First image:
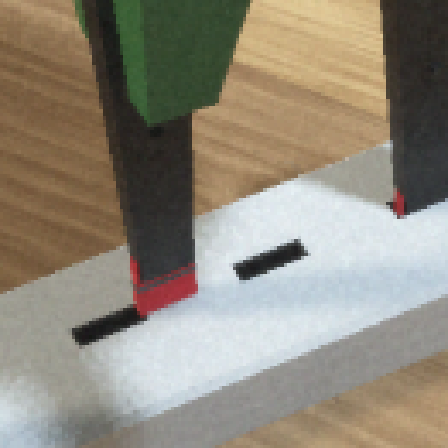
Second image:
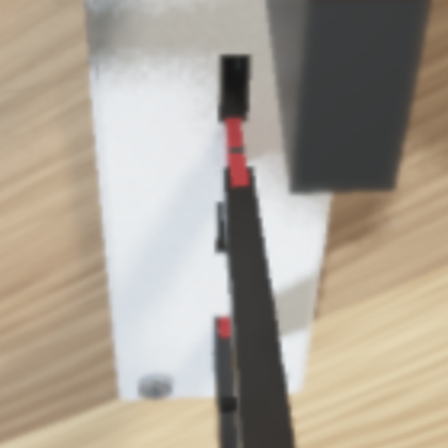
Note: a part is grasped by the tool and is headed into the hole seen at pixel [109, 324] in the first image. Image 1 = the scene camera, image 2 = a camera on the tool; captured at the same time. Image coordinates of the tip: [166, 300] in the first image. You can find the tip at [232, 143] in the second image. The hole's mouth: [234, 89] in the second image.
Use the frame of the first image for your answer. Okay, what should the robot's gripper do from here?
Move the part 8 mm left and 3 mm closer to the camera. Then slide it straight in.
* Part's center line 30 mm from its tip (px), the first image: [150, 144]
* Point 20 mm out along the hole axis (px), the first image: [96, 223]
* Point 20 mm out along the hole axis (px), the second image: [250, 228]
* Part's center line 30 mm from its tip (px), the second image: [255, 362]
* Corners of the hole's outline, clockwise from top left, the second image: [223, 57], [247, 57], [244, 119], [221, 120]
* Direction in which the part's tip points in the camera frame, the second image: [-0.03, -0.74, 0.67]
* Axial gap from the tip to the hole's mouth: 0 mm
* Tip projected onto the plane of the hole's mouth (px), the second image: [232, 142]
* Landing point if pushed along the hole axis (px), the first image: [166, 301]
